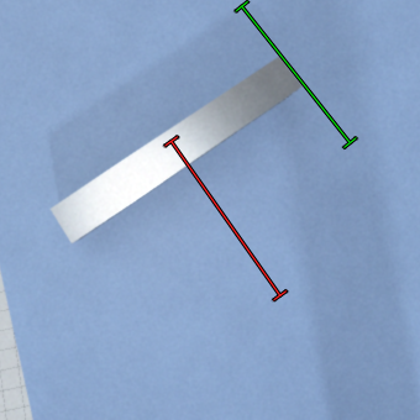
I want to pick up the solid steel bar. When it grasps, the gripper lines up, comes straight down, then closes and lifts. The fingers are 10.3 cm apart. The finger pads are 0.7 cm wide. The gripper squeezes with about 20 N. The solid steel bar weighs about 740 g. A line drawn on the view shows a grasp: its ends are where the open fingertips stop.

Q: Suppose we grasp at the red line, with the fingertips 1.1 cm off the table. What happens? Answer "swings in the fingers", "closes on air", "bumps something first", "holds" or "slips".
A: bumps something first
